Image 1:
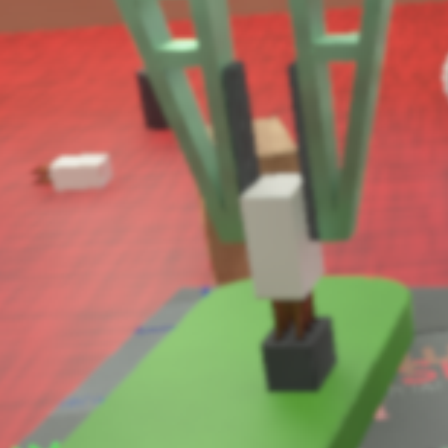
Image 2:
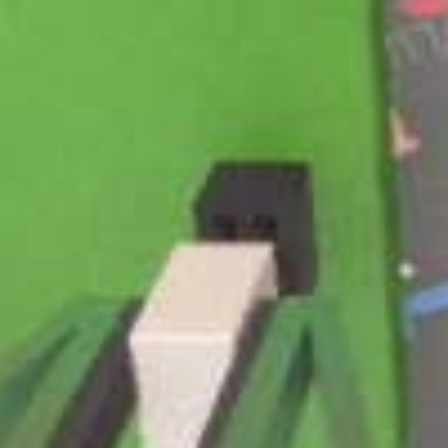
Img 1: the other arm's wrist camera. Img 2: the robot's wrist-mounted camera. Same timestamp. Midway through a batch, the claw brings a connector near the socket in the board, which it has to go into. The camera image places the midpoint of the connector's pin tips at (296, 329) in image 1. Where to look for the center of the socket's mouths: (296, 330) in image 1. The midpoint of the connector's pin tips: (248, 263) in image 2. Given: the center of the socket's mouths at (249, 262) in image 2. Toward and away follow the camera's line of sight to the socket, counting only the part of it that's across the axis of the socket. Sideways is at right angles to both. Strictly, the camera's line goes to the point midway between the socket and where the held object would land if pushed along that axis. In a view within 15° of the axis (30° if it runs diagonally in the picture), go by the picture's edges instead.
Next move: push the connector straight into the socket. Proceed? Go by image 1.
Yes. It's lined up and straight, so push it straight in.
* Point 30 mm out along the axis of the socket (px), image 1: (272, 150)
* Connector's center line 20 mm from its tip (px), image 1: (280, 212)
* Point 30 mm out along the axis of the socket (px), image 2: (172, 440)
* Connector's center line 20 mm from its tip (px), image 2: (200, 375)
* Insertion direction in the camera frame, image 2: [0.00, -0.41, 0.91]
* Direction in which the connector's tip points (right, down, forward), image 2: [0.00, -0.41, 0.91]
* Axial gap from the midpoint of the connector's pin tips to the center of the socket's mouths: 0 mm
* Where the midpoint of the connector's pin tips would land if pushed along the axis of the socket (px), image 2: (249, 262)
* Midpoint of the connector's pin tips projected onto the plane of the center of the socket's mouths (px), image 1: (296, 330)
